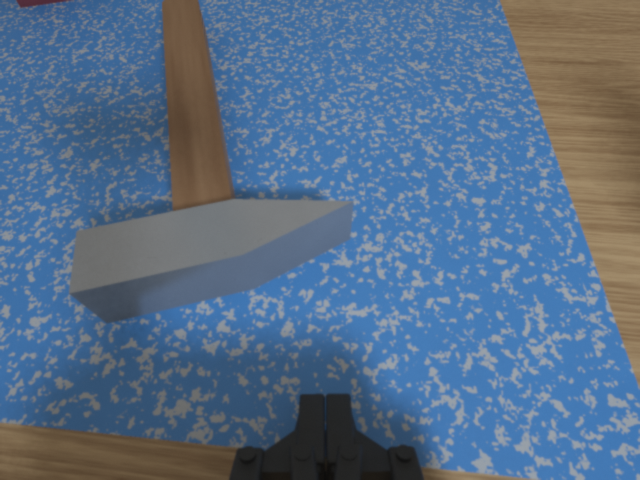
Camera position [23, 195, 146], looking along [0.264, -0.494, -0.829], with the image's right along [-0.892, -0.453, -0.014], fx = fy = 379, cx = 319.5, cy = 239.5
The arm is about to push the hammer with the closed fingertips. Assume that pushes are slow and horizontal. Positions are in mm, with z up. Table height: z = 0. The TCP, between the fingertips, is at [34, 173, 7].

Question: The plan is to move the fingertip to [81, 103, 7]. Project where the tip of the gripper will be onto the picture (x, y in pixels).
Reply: [303, 214]

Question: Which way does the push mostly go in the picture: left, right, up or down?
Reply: up

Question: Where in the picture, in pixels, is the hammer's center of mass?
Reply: [200, 230]

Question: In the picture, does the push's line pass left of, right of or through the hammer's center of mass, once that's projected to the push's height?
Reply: Right of it

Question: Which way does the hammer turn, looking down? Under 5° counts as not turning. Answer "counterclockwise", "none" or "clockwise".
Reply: counterclockwise

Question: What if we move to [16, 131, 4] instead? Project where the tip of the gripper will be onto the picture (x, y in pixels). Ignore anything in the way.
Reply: [416, 328]

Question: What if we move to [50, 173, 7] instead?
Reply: [283, 386]
